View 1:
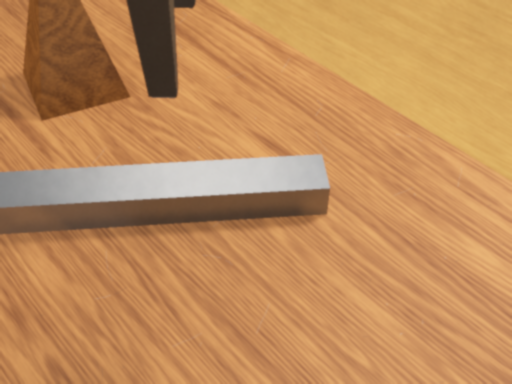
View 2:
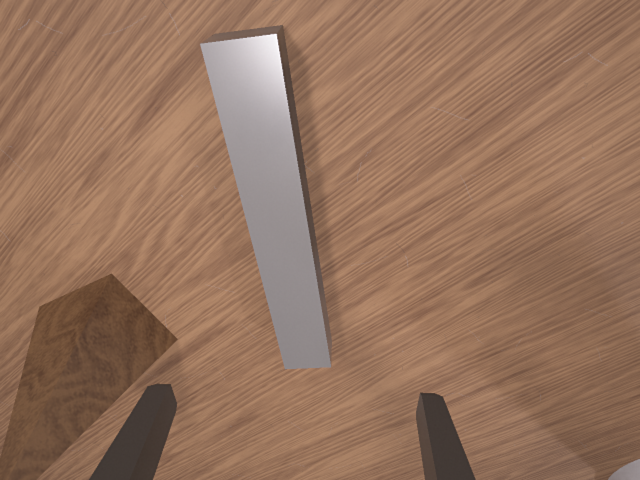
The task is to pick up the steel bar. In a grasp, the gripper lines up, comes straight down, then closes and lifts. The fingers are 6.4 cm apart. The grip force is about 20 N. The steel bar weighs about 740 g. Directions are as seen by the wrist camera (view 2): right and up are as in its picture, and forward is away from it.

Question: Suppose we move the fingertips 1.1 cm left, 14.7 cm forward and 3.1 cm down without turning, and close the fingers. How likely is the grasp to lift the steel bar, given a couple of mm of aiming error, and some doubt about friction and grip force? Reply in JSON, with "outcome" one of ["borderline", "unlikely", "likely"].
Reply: {"outcome": "unlikely"}

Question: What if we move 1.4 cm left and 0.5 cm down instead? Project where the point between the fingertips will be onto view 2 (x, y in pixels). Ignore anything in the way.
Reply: (241, 415)

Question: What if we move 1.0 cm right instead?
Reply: (331, 398)

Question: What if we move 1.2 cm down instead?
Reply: (294, 443)

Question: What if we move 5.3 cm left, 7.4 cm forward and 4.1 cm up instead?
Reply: (182, 240)

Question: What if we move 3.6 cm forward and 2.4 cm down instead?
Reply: (300, 428)

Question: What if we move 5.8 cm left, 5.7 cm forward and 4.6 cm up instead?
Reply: (156, 229)
